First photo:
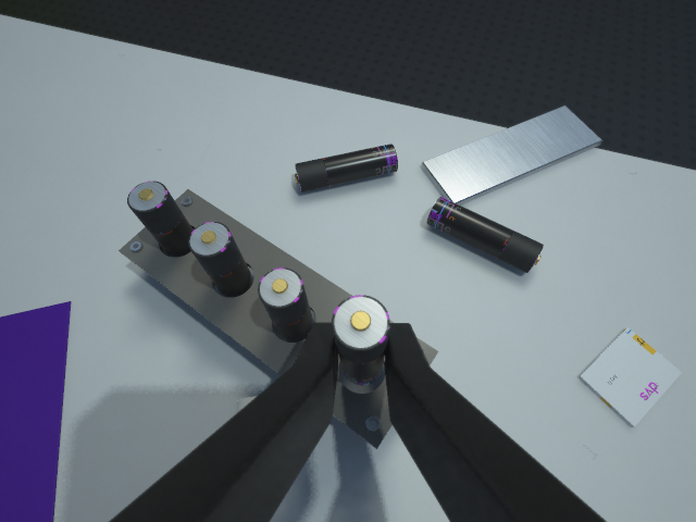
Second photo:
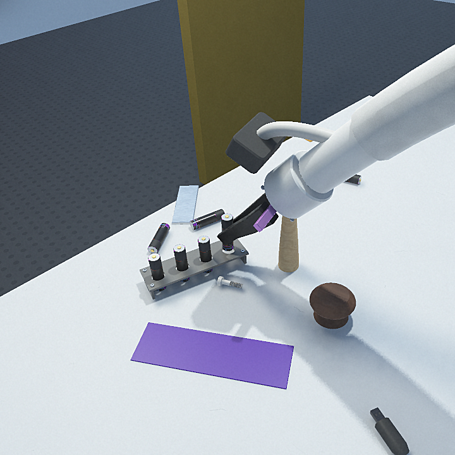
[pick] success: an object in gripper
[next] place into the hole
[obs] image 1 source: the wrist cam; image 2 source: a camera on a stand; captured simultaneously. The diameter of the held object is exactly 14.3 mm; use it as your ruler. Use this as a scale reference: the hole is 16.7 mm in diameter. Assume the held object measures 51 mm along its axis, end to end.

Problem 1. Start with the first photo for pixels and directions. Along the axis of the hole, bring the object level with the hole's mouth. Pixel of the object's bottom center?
[362, 366]
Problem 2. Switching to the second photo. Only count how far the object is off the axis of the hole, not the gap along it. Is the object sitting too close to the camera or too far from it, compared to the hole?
Too far
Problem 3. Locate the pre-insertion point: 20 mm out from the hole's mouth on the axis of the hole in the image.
[227, 237]
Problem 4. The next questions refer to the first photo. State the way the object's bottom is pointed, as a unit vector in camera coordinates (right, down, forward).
[0.03, 0.43, 0.90]
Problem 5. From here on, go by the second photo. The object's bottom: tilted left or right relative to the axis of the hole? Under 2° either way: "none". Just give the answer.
left
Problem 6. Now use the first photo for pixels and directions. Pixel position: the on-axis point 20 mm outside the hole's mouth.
[362, 353]
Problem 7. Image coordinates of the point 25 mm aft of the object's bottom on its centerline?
[361, 347]
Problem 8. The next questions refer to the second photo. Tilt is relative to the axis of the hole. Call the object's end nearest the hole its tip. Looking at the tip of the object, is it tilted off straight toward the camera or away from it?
Away
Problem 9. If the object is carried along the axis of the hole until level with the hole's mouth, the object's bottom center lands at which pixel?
[228, 249]
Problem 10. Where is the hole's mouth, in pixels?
[228, 249]
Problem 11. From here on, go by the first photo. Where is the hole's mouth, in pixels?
[362, 369]
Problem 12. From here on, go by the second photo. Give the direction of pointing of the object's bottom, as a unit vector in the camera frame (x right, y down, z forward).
[0.02, 0.75, 0.66]
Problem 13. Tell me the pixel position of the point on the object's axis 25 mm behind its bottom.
[227, 232]
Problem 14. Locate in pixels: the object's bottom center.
[227, 247]
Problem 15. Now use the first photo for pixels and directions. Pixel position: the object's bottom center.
[362, 364]
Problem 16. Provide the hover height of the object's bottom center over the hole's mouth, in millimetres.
2.4
